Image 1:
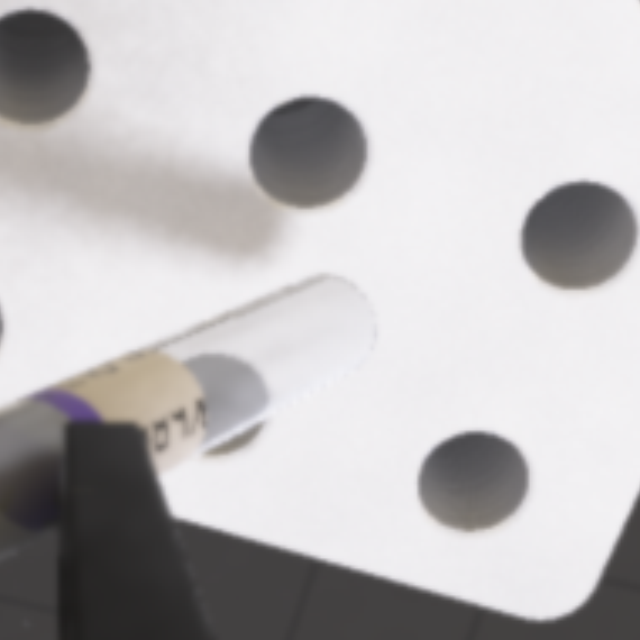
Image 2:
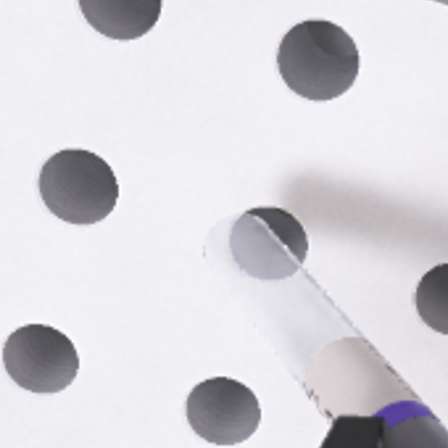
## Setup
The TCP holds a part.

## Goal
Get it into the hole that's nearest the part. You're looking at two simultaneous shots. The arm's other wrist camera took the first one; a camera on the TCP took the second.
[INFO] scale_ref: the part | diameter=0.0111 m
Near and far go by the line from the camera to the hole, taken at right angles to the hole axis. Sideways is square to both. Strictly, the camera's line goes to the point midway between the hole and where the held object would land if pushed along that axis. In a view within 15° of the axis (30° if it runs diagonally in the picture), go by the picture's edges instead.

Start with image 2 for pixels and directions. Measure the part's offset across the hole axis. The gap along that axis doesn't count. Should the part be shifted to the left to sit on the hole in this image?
No

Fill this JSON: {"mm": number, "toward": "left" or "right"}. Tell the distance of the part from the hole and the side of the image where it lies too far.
{"mm": 4.7, "toward": "left"}

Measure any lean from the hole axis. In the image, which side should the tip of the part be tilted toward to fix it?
Right

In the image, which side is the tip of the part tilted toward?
Left

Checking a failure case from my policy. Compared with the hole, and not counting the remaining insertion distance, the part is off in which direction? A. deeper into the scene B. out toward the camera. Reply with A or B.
B
